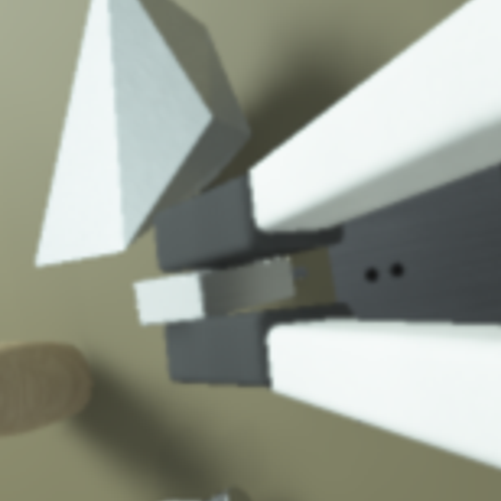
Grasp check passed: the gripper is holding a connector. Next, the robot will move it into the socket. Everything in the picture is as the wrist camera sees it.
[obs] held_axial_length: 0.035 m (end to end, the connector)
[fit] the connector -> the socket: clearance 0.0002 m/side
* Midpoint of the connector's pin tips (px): [288, 274]
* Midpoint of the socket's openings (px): [384, 273]
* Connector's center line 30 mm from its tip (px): [189, 296]
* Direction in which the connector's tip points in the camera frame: [0.58, -0.13, 0.81]
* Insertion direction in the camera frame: [0.59, -0.06, 0.80]
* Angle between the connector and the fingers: 55°
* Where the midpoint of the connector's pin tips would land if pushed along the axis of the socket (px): [356, 269]
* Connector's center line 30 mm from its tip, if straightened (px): [186, 282]
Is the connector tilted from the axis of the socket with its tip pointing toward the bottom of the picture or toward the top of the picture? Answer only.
Up
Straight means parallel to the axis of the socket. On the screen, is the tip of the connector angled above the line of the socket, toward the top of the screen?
Yes
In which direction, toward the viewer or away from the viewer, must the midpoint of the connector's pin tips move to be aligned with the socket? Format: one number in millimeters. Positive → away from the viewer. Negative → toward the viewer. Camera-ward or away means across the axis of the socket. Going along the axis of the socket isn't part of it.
-5
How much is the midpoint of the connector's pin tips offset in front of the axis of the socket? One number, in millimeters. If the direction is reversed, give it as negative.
-5
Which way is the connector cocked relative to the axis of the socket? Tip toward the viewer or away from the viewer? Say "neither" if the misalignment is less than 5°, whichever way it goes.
neither
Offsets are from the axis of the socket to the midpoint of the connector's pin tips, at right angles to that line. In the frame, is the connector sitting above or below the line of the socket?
Above
